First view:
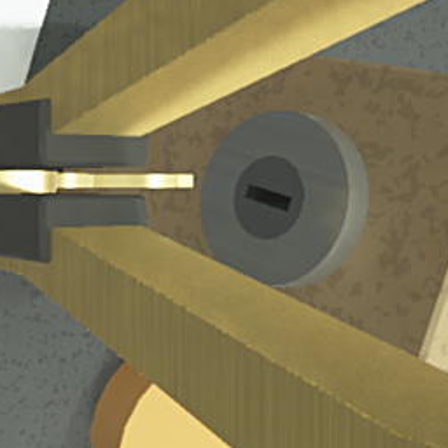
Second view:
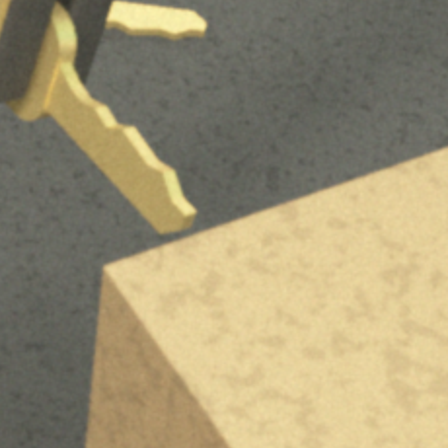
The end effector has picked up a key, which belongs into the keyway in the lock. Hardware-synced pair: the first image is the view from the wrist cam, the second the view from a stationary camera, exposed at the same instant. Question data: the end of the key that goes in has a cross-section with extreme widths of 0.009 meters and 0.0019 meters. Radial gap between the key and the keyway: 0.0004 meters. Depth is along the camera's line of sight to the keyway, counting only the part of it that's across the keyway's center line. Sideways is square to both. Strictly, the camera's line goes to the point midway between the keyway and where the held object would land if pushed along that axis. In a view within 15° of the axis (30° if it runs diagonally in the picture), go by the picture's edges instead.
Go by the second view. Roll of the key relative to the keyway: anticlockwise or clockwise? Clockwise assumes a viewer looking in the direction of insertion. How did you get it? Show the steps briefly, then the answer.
Across its leading end, its midline runs from [185, 228] to [191, 213]
Matched to the keyway, that would run from [186, 228] to [189, 214]
So it's rolled about 12° anticlockwise
Answer: Anticlockwise
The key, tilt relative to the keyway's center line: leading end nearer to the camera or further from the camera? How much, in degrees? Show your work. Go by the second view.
Leading end at [188, 221]
30 mm back along its center line: [62, 86]
If it were straight, that would be at [82, 84]
The difference has a component of 11.4 px nearer to the camera
At about 4.63 px/mm, that's 11.4 / 4.63 = 2.5 mm
Its rear end leans asin(2.5 / 30) = 5° that way, so its leading end points further from the camera
Answer: Further, 5 degrees
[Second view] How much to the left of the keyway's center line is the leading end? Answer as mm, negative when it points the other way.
-1.4
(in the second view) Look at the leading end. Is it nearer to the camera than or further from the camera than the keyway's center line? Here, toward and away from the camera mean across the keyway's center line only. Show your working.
The second view: leading end at [188, 221], keyway at [266, 342]
The first view: leading end at [186, 180], keyway at [267, 197]
Let g be the gap along the axis, d the offset away from the second view's camera, and s the offset to the right in the second view
s ≈ 1.4 mm
In the second view it looks 18.6 mm out along the axis: 0.86 g - 0.51 d = 18.6
In the first view it looks 12.7 mm out along the axis: 0.64 g + 0.6 d - 0.47 s = 12.7
Solving: g = 21.3 mm, d = -0.5 mm
Answer: Nearer
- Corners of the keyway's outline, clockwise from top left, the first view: [248, 183], [292, 197], [287, 212], [244, 197]
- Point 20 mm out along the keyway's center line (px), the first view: [184, 184]
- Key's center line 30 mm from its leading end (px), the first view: [37, 180]
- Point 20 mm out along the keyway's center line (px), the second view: [186, 236]
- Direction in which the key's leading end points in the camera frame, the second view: [0.58, 0.58, -0.58]
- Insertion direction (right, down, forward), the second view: [0.48, 0.59, -0.65]
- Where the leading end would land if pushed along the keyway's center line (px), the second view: [274, 333]
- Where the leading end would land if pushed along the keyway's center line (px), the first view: [274, 194]
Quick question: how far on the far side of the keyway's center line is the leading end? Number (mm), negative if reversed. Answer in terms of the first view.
-1.4
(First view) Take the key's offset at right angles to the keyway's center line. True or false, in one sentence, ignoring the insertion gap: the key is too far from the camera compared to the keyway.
False, it is not too far from the camera.
